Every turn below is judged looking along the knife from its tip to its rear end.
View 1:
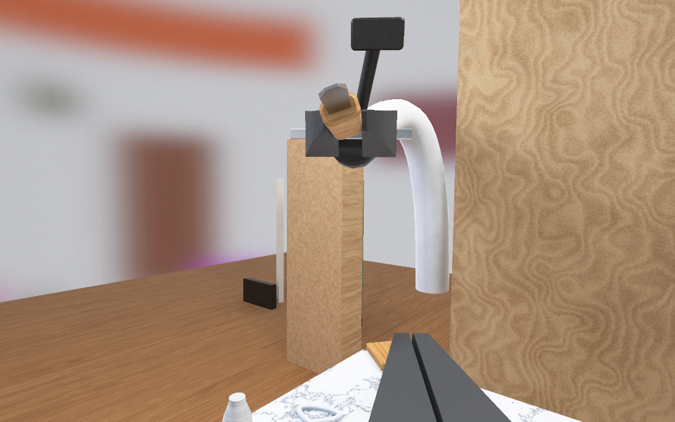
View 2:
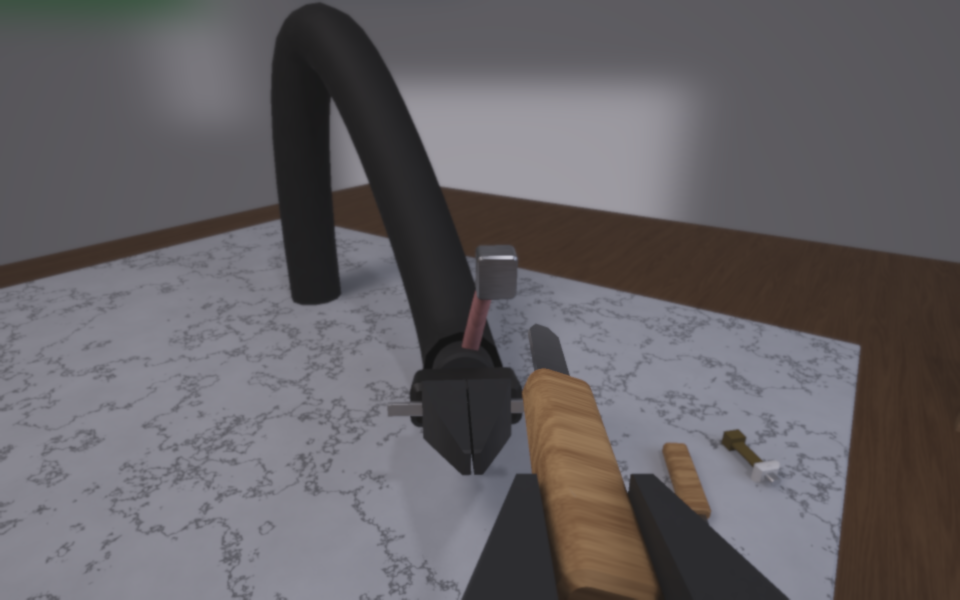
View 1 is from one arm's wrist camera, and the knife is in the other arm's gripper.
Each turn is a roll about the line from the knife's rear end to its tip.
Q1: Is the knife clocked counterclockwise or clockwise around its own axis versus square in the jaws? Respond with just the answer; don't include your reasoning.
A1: counterclockwise
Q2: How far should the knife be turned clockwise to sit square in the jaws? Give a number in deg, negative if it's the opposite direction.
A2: +19
